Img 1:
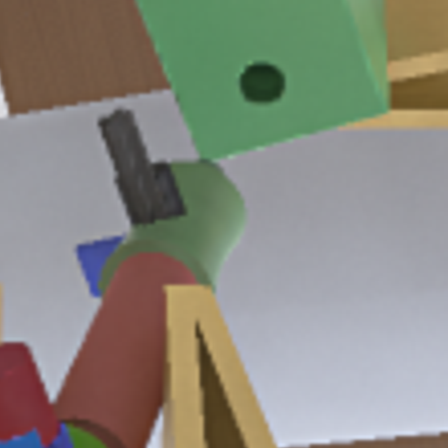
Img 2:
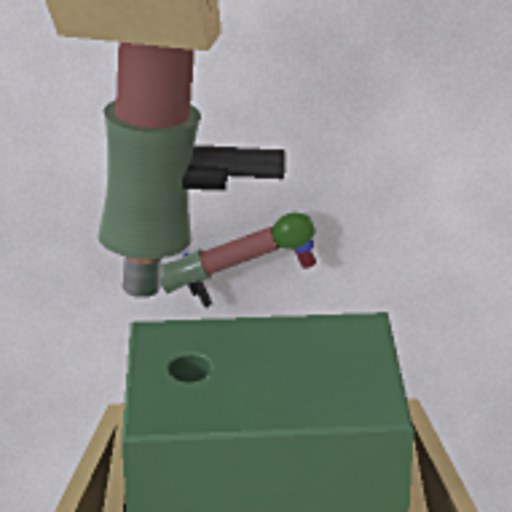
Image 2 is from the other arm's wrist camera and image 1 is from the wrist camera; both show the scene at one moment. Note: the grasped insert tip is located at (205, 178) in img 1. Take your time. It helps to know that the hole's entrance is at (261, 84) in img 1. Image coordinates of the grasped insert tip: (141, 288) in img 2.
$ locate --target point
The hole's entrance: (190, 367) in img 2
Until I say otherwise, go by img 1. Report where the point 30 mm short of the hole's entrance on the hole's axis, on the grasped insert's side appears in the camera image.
(244, 301)
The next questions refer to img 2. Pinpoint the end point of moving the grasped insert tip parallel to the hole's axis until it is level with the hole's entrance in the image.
(143, 326)
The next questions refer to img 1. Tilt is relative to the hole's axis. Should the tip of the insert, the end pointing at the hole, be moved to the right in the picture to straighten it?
No
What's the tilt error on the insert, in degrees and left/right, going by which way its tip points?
8° right
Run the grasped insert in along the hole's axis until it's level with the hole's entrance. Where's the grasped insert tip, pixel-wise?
(209, 149)
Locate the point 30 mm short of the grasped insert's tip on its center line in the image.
(114, 390)
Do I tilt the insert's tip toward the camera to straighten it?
Yes.
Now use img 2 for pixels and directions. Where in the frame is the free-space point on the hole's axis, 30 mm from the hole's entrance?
(178, 72)
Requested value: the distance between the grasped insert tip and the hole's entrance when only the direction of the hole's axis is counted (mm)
4.5 mm
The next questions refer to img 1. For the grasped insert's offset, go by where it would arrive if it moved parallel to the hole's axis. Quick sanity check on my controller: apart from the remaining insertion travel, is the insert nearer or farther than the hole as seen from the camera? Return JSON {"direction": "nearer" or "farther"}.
{"direction": "farther"}
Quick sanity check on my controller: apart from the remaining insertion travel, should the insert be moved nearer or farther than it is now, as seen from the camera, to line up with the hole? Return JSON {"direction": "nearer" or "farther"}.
{"direction": "nearer"}
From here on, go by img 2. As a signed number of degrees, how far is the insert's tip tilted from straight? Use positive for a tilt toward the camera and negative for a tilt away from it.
+6°
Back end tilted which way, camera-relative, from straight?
Away from the camera.
